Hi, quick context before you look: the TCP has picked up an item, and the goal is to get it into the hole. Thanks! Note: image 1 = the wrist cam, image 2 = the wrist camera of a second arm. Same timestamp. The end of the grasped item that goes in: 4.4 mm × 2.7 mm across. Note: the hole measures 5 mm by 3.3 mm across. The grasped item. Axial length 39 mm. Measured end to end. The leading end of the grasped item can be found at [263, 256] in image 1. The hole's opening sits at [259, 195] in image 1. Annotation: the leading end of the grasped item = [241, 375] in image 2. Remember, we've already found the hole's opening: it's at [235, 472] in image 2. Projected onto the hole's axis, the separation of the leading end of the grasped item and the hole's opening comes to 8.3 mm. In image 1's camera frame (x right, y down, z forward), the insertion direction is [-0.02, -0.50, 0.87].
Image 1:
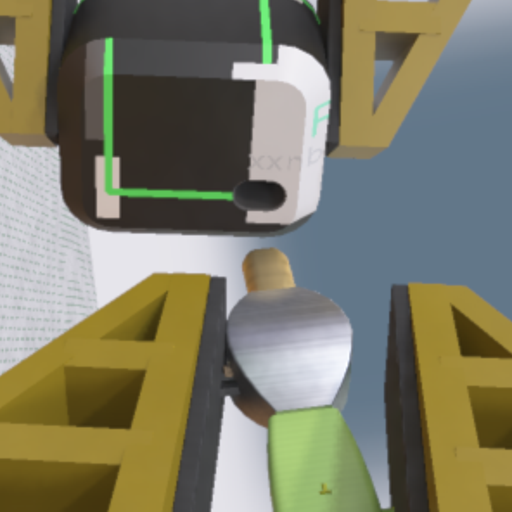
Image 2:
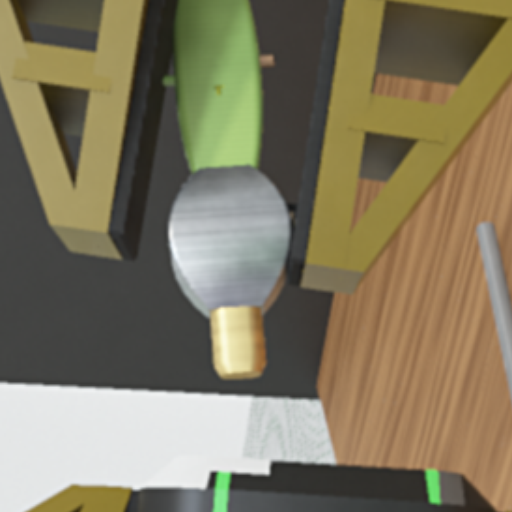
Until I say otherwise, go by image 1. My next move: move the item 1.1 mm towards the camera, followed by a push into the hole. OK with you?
Not yet. Swing the item's rear end 8.0 deg left and 6.5 deg towards the camera, pivoting on its tip. Turn it 3.0 deg clockwise, as seen from its rear end. Then make that move, and guide it straight in.

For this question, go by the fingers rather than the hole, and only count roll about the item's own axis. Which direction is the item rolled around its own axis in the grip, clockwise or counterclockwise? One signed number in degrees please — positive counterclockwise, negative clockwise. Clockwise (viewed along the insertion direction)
-1.1
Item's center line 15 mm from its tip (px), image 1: [294, 381]
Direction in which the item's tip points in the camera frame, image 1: [-0.16, -0.58, 0.80]
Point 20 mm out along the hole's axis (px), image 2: [251, 238]
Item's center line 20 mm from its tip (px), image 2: [224, 160]
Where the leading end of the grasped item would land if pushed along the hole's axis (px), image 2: [234, 473]
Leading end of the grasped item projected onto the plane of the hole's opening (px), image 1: [260, 205]

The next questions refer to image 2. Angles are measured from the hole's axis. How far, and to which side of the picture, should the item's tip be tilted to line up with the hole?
8.2° to the left

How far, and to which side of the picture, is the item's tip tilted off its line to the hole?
8.2° to the right
